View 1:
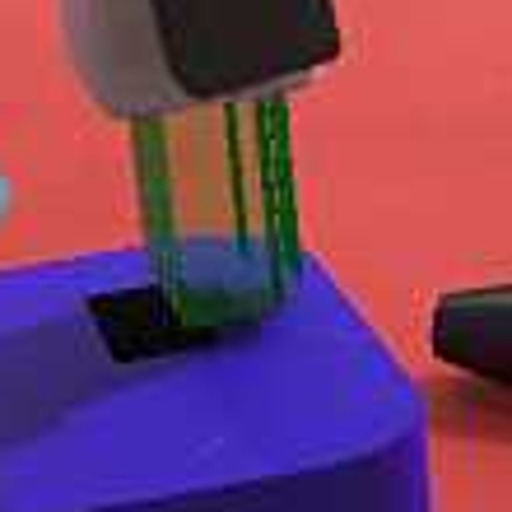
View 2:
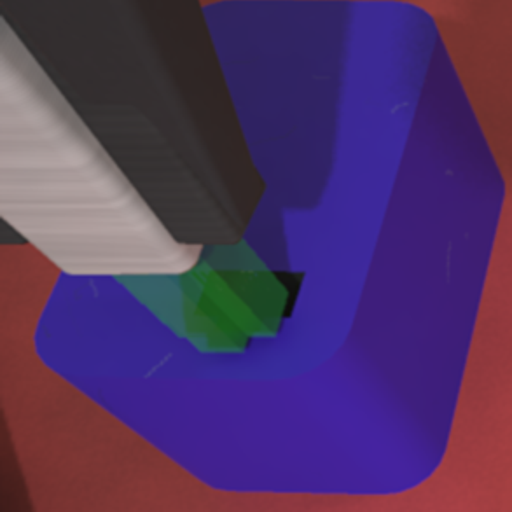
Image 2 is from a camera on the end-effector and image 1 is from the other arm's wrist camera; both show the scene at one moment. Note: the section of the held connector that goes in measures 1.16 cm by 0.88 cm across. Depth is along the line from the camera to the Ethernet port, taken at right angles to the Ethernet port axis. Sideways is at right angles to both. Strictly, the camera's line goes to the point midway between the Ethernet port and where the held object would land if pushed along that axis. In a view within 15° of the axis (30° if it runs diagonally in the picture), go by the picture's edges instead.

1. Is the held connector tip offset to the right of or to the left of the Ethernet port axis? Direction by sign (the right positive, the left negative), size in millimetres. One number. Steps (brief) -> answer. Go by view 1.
Lower end at (213, 290), Ethernet port at (151, 319)
Gap along the axis ≈ 1.2 mm
Pushed straight in, it lands at (215, 307)
Its miss has a component of 64.9 px to the right
Scale that way ≈ 15.06 px/mm
Offset = 64.9 / 15.06 = 4.3 mm
Answer: 4.3

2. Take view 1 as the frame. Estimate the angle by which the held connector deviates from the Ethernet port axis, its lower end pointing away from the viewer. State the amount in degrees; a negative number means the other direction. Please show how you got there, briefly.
If it were straight, the held connector would be seen about 68° from end-on
It's seen about 67° from end-on
Its tail end leans 68 - 67 = 1° toward the viewer, so its lower end points away from the viewer
Answer: 1

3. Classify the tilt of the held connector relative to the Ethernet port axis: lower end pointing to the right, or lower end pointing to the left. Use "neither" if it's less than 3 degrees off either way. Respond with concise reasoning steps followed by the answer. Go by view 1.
Lower end at (213, 290)
10 mm back along its center line: (198, 149)
If it were straight, that would be at (197, 149)
The difference has a component of 0.8 px to the right
At about 15.43 px/mm, that's 0.8 / 15.43 = 0.1 mm
Its tail end leans asin(0.1 / 10) = 1° that way, so its lower end points to the left
Answer: neither

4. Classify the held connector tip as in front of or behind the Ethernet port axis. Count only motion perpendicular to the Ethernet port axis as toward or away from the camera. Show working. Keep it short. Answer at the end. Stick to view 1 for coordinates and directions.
View 1: lower end at (213, 290), Ethernet port at (151, 319)
View 2: lower end at (235, 315), Ethernet port at (250, 293)
Let g be the gap along the axis, d the offset away from view 1's camera, and s the offset to the right in view 1
s ≈ 4.3 mm
In view 1 it looks 1.4 mm out along the axis: 0.92 g + 0.39 d - 0.01 s = 1.4
In view 2 it looks -1.2 mm out along the axis: 0.76 g - 0.53 d - 0.37 s = -1.2
Solving: g = 1.2 mm, d = 0.9 mm
Answer: Behind
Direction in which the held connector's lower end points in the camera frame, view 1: [0.13, 0.94, 0.33]
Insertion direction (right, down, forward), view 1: [0.14, 0.94, 0.32]
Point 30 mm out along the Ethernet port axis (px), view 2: (61, 81)
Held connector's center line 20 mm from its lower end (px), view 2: (113, 189)
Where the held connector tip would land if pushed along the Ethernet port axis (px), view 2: (241, 322)
